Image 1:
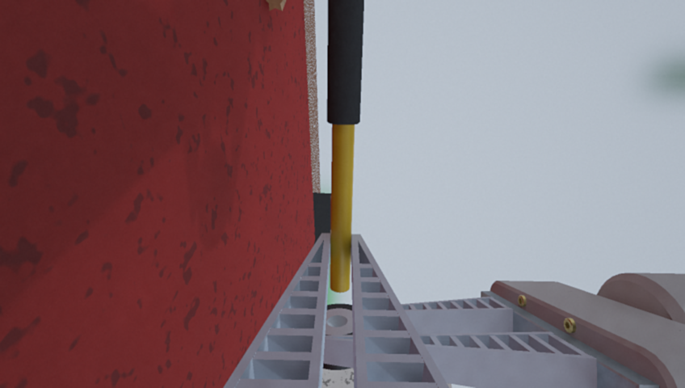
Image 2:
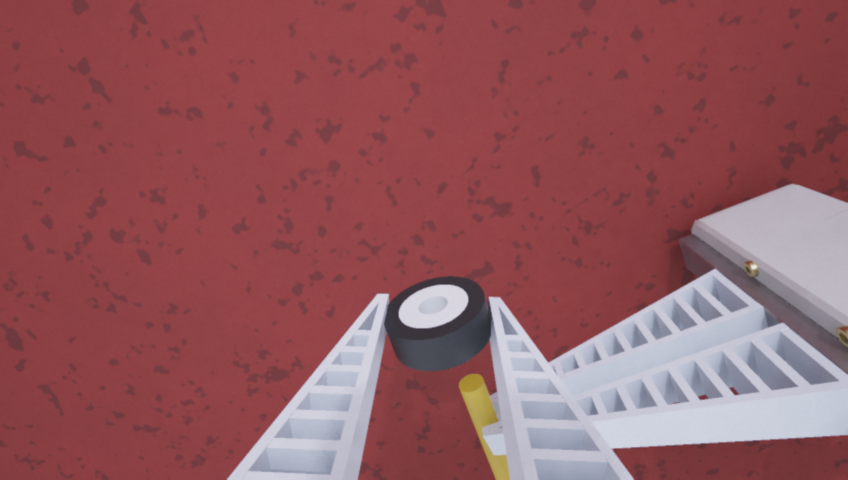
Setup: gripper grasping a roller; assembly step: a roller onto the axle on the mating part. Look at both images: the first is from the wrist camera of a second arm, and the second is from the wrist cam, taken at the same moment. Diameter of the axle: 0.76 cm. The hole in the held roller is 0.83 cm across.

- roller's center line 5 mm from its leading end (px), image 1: (337, 332)
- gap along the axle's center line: 17 mm
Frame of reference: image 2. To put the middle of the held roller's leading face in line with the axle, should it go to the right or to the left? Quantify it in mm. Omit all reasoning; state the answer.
3 mm right
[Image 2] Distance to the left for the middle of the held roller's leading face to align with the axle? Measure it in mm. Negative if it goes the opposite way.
-3
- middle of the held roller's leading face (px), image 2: (442, 336)
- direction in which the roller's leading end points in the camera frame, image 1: [-0.04, -0.97, -0.22]
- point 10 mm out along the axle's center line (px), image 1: (339, 309)
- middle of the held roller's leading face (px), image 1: (337, 321)
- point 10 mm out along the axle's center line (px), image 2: (460, 356)
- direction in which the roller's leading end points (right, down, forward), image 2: [0.26, 0.87, 0.42]
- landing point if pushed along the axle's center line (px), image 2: (461, 383)
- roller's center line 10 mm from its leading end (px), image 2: (434, 308)
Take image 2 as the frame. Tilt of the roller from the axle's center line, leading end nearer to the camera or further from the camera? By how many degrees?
5° further
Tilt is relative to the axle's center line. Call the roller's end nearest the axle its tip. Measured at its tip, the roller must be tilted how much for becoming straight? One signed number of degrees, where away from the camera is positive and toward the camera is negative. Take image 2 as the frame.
-5°
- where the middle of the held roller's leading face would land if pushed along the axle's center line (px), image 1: (337, 282)
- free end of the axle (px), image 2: (471, 382)
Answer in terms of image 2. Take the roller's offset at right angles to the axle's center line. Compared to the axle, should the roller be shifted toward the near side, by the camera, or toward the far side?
Toward the near side, 1 mm.
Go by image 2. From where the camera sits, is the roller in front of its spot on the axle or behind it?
behind
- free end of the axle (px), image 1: (339, 287)
